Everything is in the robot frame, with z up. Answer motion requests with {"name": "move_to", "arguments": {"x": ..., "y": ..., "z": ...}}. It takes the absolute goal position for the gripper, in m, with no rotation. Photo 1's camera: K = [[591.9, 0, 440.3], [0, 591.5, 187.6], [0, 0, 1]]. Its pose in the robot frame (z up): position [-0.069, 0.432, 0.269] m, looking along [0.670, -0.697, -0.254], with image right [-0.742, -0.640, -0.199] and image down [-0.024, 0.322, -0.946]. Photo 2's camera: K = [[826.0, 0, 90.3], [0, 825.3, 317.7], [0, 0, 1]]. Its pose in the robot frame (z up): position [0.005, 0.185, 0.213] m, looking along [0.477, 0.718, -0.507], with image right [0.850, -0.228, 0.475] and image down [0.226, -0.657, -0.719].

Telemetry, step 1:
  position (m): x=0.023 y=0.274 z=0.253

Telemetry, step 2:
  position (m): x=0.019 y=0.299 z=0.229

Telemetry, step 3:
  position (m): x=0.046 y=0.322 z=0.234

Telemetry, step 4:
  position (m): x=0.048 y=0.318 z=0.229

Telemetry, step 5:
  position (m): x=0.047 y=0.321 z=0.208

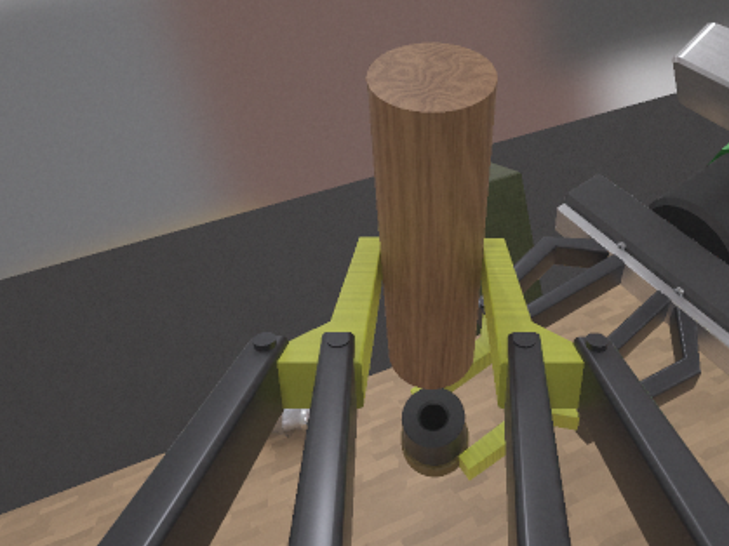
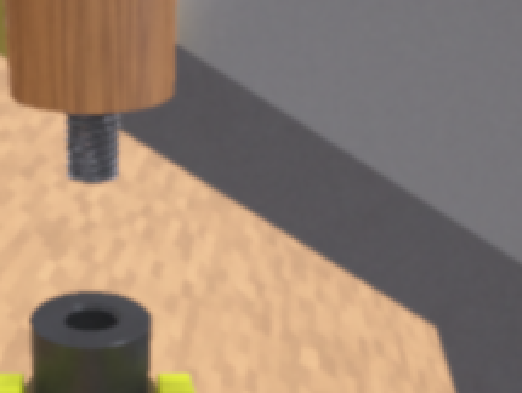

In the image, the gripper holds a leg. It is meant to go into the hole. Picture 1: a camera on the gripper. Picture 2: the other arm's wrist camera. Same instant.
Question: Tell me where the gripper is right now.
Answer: x=0.047 y=0.321 z=0.208

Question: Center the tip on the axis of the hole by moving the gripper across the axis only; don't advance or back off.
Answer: {"name": "move_to", "arguments": {"x": 0.047, "y": 0.322, "z": 0.208}}

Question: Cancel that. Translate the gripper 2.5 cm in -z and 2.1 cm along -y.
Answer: {"name": "move_to", "arguments": {"x": 0.047, "y": 0.300, "z": 0.183}}
